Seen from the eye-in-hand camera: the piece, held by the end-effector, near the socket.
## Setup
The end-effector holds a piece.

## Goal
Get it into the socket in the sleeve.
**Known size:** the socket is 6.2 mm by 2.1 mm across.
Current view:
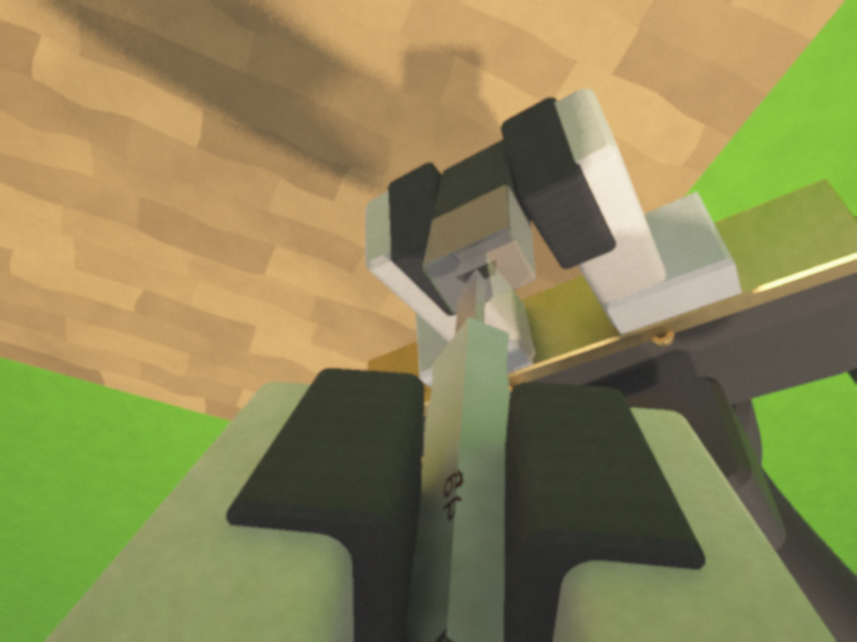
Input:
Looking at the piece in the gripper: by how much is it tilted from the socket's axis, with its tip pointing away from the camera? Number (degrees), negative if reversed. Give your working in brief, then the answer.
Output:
If it were straight, the piece would be seen about 33° from end-on
It's seen about 42° from end-on
Its back end leans 42 - 33 = 9° away from the camera, so its tip points towards the camera
Answer: -9
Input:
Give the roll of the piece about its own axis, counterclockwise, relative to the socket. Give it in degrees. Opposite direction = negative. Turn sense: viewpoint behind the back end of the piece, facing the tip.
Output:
+34
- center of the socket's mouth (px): (478,274)
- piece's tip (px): (474,276)
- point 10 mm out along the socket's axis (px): (476,319)
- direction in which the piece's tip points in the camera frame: [0.10, -0.73, 0.68]
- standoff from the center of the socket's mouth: 2.4 mm
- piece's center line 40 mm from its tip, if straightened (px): (453,572)
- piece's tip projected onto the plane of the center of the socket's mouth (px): (474,266)
